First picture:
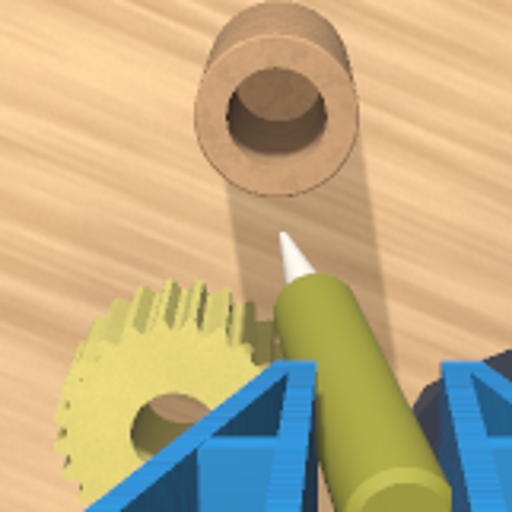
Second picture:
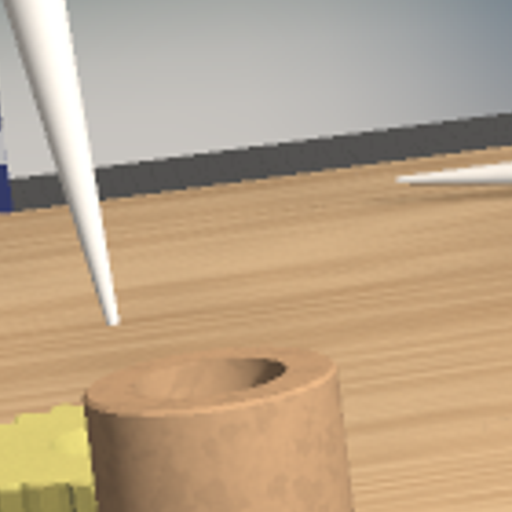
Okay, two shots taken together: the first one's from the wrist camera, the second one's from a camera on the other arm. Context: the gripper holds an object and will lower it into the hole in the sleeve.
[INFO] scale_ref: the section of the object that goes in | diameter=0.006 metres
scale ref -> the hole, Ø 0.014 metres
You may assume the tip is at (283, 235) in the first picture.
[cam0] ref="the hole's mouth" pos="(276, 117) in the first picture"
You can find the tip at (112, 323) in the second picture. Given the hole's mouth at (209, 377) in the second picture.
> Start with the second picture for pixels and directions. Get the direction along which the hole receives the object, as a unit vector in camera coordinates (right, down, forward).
[0.10, 0.98, 0.19]
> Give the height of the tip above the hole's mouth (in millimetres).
3.1 mm
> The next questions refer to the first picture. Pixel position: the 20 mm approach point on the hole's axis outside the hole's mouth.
(275, 145)
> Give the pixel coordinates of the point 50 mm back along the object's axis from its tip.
(331, 353)
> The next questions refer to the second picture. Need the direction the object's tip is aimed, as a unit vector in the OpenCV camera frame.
[0.20, 0.95, 0.24]
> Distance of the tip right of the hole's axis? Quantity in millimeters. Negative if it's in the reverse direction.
-8.2
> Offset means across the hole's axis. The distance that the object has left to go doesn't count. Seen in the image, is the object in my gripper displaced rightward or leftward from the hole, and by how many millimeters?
Leftward, 8.2 mm
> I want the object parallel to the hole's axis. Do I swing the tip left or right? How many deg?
Left, 6°
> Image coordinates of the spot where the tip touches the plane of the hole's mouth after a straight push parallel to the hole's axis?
(116, 355)
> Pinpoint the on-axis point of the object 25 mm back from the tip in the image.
(50, 67)
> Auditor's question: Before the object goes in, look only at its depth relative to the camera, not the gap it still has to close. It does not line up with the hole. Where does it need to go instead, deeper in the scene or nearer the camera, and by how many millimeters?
Nearer the camera, 13.9 mm
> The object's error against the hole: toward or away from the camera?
Away
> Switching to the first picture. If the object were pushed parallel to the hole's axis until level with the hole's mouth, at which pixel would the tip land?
(283, 230)
